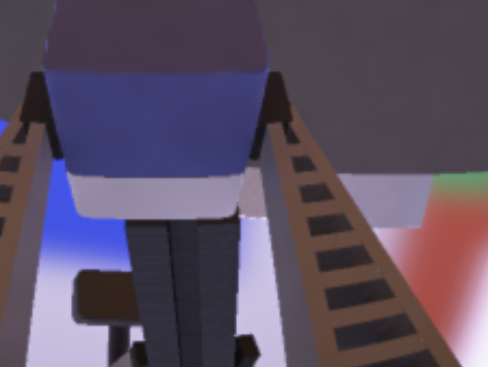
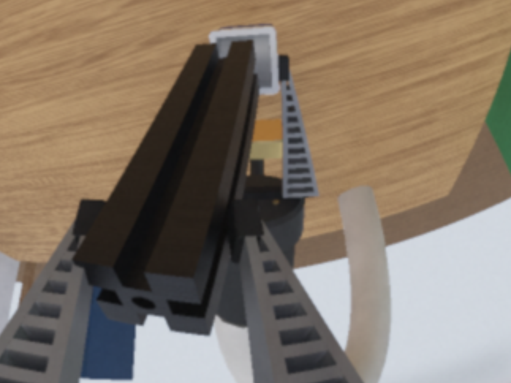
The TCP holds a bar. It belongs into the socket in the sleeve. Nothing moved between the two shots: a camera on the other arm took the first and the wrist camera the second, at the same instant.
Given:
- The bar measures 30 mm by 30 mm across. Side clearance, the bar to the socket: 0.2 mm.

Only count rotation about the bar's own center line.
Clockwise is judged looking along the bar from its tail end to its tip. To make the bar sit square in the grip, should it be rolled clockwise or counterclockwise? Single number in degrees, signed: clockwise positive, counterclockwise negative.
+12
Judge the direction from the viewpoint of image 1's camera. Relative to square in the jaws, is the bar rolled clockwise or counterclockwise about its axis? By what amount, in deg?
Clockwise, 12°
